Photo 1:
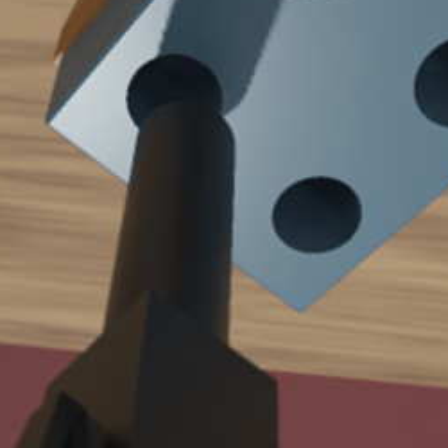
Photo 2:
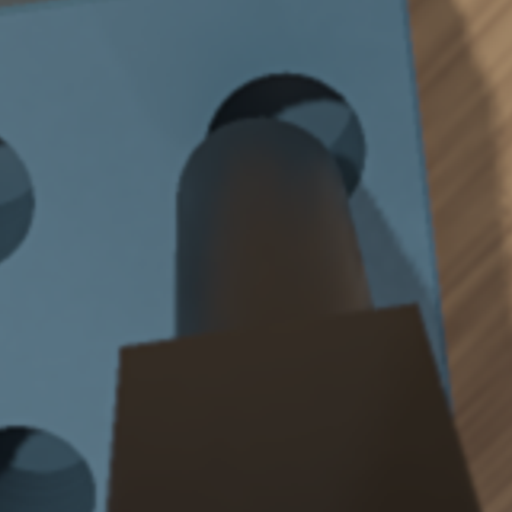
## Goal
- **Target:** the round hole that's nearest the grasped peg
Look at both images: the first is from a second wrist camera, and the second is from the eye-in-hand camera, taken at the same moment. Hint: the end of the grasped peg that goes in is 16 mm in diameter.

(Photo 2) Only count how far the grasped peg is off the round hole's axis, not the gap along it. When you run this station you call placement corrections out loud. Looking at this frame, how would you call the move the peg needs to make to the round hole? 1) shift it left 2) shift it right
2

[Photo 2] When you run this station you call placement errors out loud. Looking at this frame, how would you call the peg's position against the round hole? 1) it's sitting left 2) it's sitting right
1
